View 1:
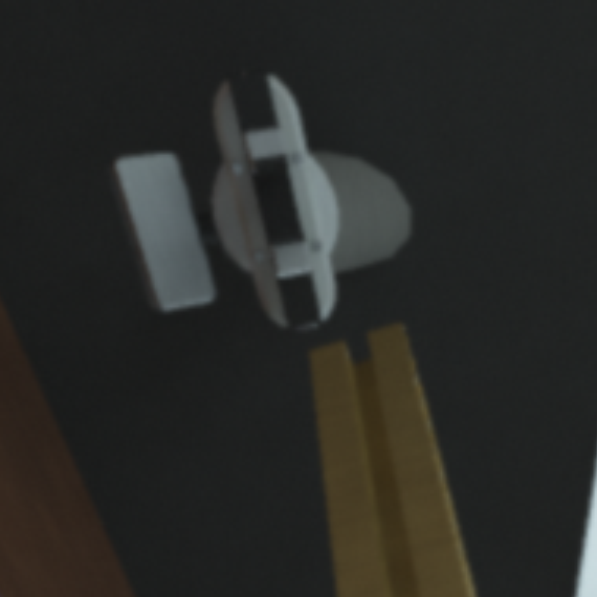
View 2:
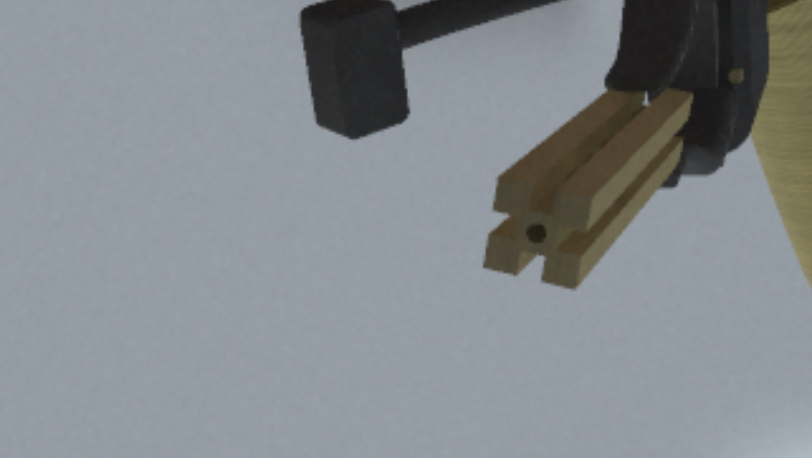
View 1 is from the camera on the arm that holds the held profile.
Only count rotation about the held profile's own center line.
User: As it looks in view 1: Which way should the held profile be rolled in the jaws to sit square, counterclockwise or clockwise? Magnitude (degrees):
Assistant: clockwise, 13.2°
